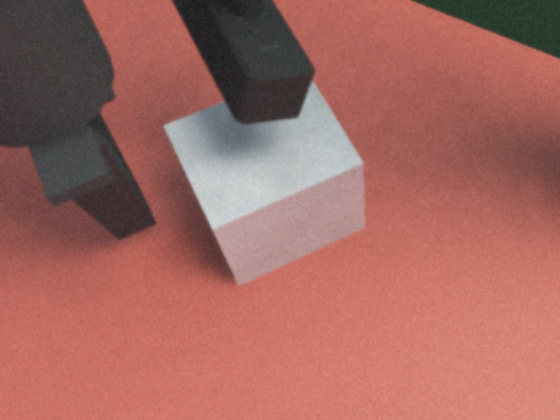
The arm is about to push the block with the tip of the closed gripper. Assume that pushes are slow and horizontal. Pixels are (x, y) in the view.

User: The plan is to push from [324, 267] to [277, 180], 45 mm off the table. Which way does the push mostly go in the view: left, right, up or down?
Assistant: up

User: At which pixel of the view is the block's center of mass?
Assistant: [271, 180]

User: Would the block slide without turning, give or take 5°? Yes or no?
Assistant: Yes
